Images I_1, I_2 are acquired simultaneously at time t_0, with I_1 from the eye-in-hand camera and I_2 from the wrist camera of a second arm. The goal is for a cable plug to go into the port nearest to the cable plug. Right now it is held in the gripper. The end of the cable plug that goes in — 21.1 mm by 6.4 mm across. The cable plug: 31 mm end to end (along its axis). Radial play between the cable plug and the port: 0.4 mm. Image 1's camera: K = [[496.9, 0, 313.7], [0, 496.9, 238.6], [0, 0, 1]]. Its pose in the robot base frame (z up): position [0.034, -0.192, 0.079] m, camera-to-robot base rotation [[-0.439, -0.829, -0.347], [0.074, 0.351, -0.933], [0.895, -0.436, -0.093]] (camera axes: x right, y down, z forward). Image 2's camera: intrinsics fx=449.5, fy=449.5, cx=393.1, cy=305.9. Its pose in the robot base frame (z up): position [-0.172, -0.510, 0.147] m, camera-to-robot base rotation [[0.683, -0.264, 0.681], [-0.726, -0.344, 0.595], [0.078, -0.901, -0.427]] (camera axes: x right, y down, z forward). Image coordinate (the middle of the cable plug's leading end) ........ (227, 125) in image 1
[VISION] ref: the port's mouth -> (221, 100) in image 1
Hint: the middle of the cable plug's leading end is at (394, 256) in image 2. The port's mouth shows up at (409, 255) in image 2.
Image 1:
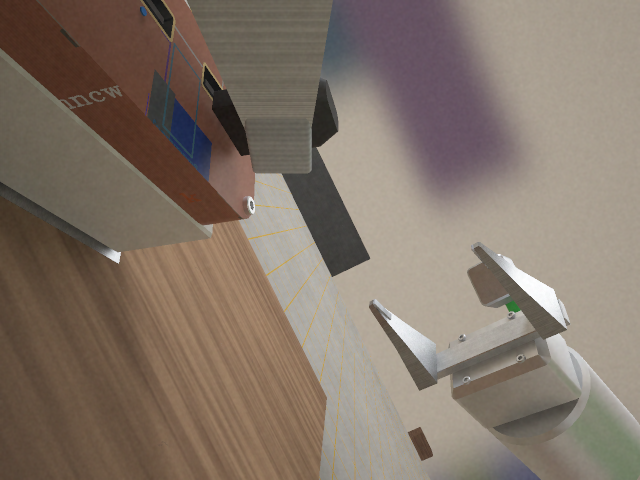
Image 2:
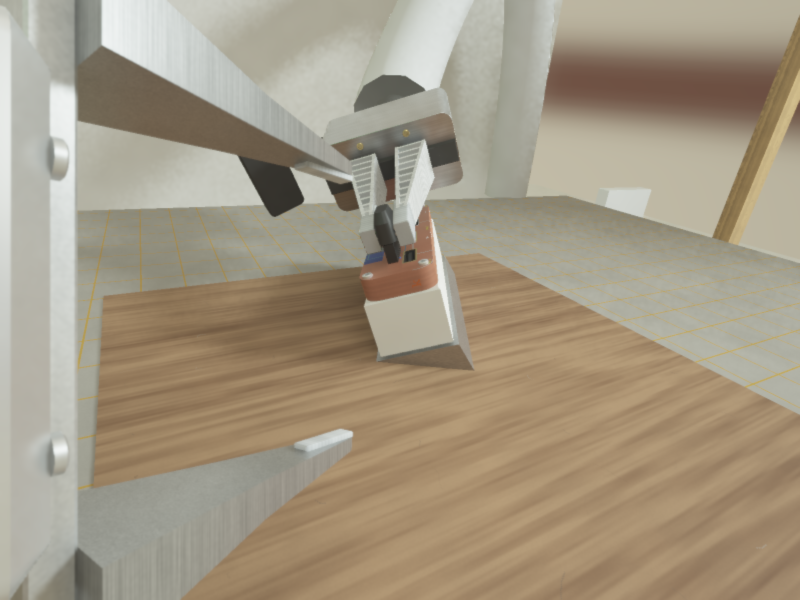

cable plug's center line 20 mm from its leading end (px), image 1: (295, 113)
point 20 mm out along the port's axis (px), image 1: (286, 85)
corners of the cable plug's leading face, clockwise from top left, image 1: (213, 91), (242, 139), (240, 156), (211, 109)
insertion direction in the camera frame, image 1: [-0.96, 0.14, 0.25]
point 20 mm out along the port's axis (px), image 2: (401, 224)
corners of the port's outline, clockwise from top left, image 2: (404, 251), (415, 248), (415, 260), (403, 263)
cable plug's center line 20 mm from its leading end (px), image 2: (385, 225)
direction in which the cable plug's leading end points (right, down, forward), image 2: [0.27, 0.86, 0.44]
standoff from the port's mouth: 2.0 mm
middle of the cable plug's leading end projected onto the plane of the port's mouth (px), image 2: (395, 259)
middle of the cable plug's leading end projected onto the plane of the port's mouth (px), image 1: (221, 126)
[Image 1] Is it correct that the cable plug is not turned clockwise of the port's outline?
No
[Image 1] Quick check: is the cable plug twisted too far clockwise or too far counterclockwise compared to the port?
clockwise
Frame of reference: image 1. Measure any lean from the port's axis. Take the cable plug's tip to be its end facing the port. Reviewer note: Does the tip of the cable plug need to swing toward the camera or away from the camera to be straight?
The tip needs to swing 2° away from the camera.
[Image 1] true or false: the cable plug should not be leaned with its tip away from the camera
false
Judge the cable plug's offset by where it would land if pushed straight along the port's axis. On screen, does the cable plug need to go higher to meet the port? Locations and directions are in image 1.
Yes
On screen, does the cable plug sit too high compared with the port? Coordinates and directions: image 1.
No
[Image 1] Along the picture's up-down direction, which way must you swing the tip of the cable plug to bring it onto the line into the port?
Downward
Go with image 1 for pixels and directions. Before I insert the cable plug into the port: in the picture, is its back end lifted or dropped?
Dropped
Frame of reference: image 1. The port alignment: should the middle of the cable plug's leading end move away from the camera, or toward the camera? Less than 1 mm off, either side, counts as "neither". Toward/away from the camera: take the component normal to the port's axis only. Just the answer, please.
away
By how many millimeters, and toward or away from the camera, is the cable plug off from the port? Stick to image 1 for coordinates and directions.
5.1 mm toward the camera.
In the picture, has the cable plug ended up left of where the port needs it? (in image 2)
Yes
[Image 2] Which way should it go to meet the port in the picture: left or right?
Right
